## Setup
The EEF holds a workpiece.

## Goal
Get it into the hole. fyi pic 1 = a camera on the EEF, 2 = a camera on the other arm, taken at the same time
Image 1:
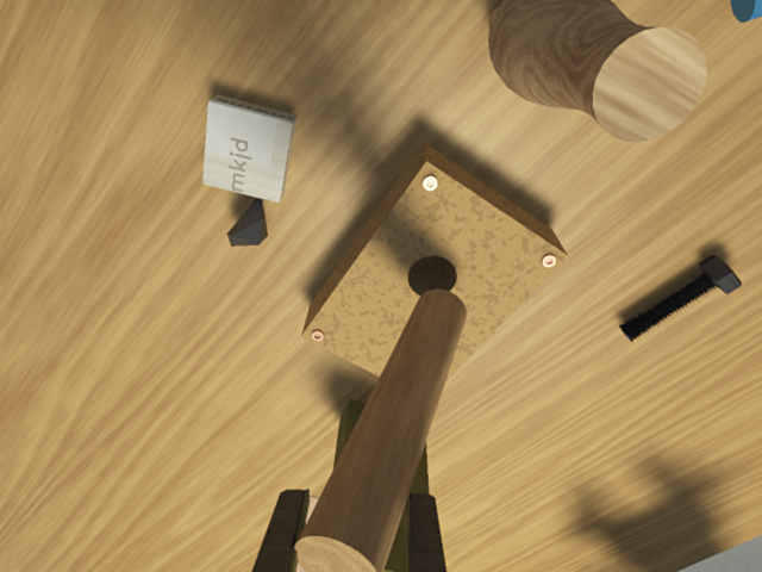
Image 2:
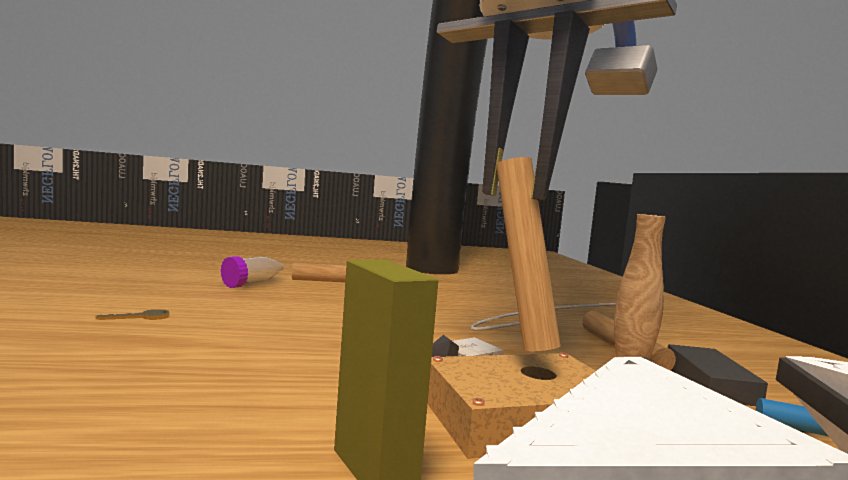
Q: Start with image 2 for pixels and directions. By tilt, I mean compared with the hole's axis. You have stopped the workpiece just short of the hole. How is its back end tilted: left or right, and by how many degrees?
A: Left, 15°
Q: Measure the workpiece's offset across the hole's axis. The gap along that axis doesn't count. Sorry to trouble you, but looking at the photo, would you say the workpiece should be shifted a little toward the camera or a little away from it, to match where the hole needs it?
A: away
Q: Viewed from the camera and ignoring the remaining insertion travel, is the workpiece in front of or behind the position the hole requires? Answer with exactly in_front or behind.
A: in_front
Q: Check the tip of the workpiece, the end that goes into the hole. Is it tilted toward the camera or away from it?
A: Toward the camera
